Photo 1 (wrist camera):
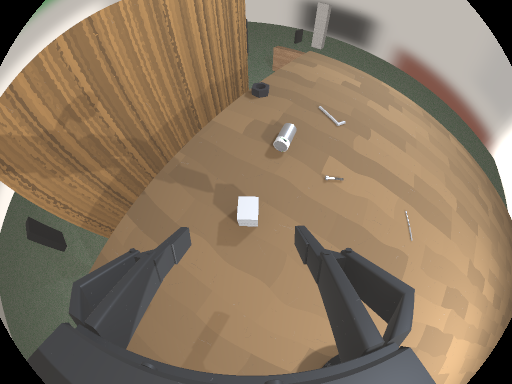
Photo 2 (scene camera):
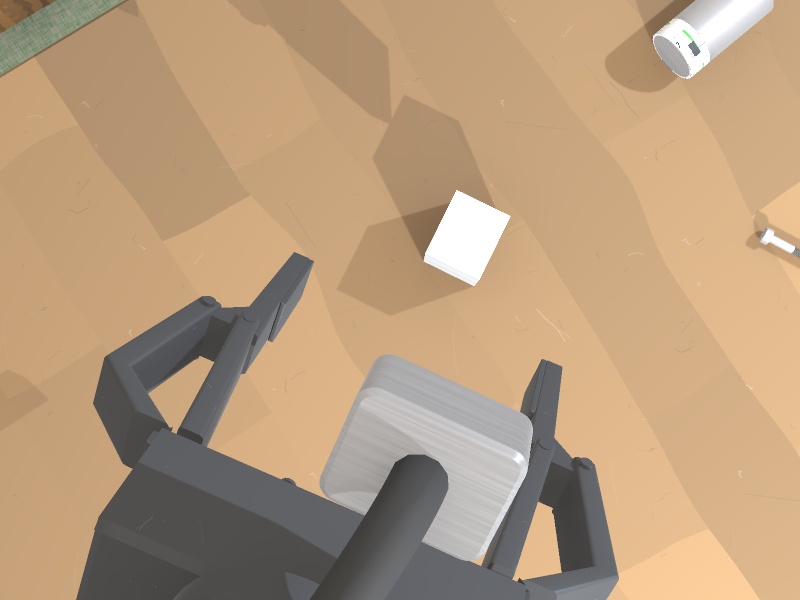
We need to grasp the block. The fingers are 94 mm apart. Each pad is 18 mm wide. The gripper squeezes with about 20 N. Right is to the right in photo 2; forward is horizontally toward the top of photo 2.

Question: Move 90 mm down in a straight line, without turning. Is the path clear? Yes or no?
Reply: No
